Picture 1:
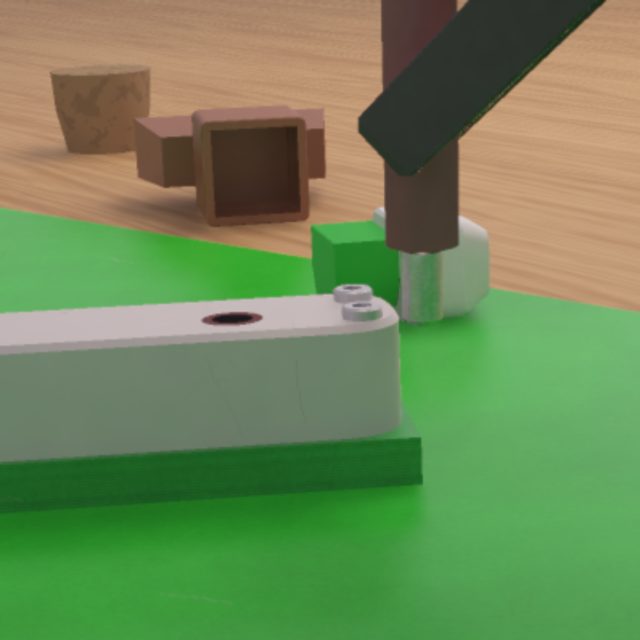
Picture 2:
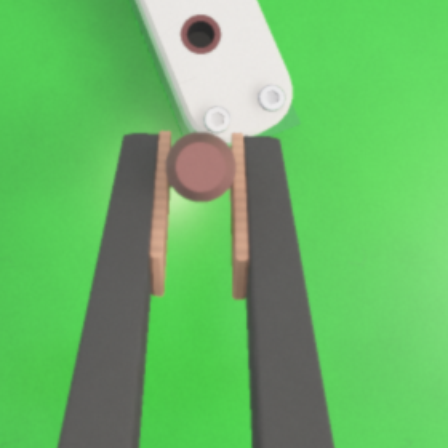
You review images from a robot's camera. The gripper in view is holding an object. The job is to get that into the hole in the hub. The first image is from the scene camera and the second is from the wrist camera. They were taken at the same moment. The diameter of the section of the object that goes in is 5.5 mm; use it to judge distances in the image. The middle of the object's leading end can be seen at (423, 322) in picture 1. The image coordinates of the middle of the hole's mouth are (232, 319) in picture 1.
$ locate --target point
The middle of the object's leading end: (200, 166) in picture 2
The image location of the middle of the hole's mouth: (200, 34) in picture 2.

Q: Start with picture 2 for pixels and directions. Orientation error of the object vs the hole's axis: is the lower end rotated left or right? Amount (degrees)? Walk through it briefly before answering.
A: Lower end at (200, 166)
50 mm back along its center line: (200, 166)
If it were straight, that would be at (217, 156)
The difference has a component of 17.4 px left
At about 7.4 px/mm, that's 17.4 / 7.4 = 2.4 mm
Its rear end leans asin(2.4 / 50) = 3° that way, so its lower end points right
Final answer: 3° right
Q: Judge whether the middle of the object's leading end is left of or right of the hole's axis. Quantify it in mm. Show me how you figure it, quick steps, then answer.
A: Lower end at (200, 166), hole at (200, 34)
Gap along the axis ≈ 0.3 mm
Pushed straight in, it lands at (200, 166)
Its miss has a component of 1.7 px left
Scale that way ≈ 4.83 px/mm
Offset = 1.7 / 4.83 = 0.4 mm
Final answer: 0.4 mm left
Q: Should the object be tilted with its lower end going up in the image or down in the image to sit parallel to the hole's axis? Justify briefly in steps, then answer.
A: Lower end at (200, 166)
50 mm back along its center line: (200, 166)
If it were straight, that would be at (217, 156)
The difference has a component of 10.1 px down in the image
At about 7.43 px/mm, that's 10.1 / 7.43 = 1.4 mm
Its rear end leans asin(1.4 / 50) = 2° that way, so its lower end points up in the image
Final answer: down
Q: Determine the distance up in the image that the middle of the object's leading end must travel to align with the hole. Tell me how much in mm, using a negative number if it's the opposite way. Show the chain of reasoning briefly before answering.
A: Lower end at (200, 166), hole at (200, 34)
Gap along the axis ≈ 0.3 mm
Pushed straight in, it lands at (200, 166)
Its miss has a component of 132.5 px down in the image
Scale that way ≈ 4.79 px/mm
Offset = 132.5 / 4.79 = 27.7 mm
Final answer: 27.7
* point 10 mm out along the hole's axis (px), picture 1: (228, 248)
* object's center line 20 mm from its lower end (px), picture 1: (421, 177)
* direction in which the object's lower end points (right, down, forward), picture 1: [0.02, 0.94, 0.34]
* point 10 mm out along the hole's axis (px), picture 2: (203, 23)
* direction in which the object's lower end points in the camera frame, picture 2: [0.07, 0.12, 0.99]
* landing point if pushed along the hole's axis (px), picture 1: (423, 324)
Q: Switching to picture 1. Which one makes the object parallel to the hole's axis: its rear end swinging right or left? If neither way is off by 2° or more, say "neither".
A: neither
